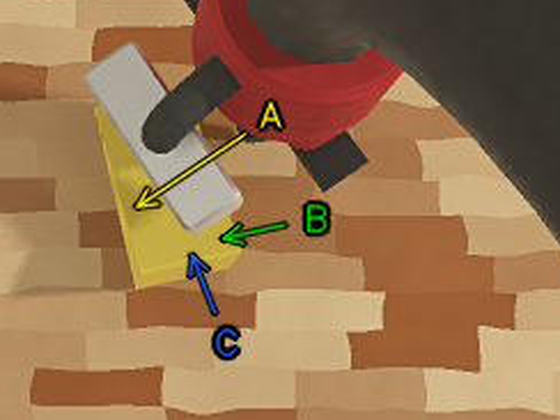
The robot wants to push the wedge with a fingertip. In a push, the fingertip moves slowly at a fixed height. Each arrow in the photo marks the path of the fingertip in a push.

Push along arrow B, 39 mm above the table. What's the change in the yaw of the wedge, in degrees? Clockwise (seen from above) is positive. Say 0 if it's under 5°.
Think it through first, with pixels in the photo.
The push goes from (284, 225) to (223, 238).
In the photo, it goes mostly left.
The center of mass is at (169, 208). Projected to the push's height, it's at (173, 198).
The push's line passes below the center of mass.
Pushing left, below the center of mass, turns it clockwise.
Answer: 8
